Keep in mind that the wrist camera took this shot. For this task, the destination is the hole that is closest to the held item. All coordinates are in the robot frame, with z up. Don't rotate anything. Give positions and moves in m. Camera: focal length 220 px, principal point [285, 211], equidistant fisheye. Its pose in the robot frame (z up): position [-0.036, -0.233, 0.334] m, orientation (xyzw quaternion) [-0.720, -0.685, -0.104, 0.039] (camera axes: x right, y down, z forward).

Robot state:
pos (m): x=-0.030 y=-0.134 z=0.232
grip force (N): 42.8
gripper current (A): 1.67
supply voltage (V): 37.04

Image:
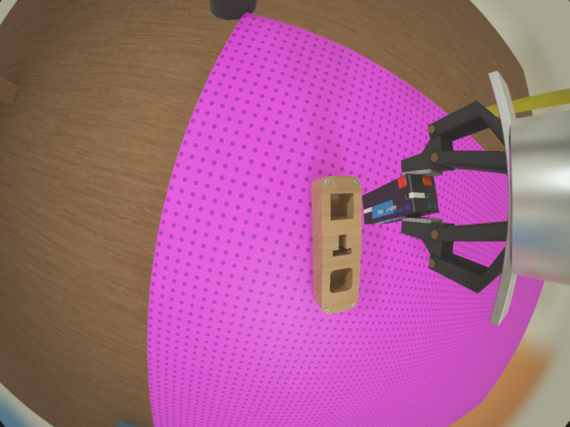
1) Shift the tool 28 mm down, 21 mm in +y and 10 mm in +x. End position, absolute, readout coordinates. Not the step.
x=-0.020 y=-0.113 z=0.204
